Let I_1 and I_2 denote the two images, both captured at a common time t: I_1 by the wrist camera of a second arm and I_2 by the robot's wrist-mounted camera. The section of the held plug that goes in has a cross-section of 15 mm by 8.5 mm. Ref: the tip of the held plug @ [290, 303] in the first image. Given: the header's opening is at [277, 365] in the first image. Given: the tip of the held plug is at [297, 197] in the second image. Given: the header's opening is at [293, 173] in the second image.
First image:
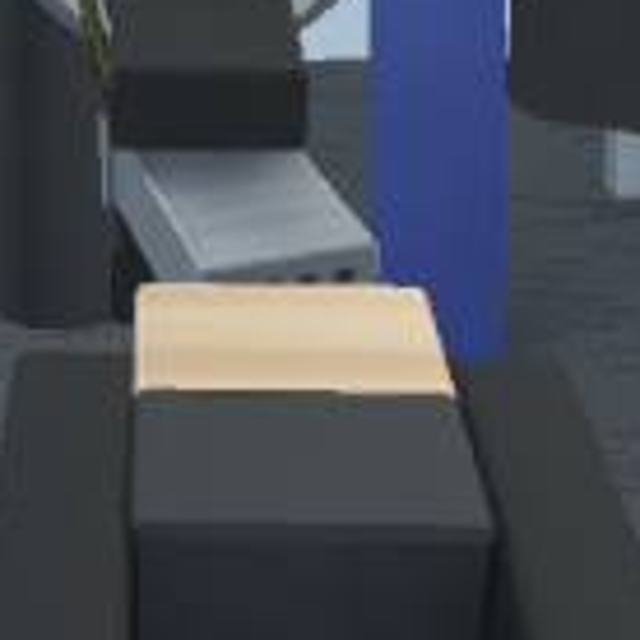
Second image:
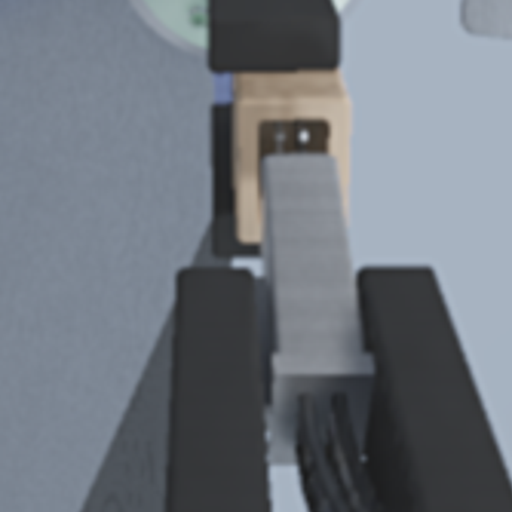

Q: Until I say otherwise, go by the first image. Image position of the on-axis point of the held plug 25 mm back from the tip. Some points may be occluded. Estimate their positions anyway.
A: [191, 154]

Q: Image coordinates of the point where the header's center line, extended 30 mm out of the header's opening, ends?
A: [252, 161]

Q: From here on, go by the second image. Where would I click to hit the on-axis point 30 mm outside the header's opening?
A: [320, 338]

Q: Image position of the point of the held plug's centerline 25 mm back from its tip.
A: [317, 399]

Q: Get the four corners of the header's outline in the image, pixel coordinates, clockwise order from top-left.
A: [256, 119], [330, 118], [328, 226], [257, 227]

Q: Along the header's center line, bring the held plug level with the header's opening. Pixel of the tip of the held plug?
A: [291, 162]

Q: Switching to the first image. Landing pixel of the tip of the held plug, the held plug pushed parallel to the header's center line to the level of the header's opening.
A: [299, 368]

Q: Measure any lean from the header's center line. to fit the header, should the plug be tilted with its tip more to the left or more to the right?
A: left

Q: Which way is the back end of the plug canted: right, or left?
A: It's canted left.

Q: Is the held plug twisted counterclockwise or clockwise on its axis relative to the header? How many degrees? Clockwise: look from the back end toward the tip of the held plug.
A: Clockwise, 0.5 deg

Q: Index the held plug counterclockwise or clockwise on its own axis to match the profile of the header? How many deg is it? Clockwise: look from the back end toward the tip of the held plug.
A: Counterclockwise, 0.5 deg

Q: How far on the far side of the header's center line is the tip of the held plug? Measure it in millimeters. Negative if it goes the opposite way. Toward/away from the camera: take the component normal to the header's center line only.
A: 0

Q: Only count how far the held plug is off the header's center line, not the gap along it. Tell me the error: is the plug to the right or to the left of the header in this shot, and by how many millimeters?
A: To the right, 2 millimeters

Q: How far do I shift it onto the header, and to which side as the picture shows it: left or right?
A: 2 mm to the left
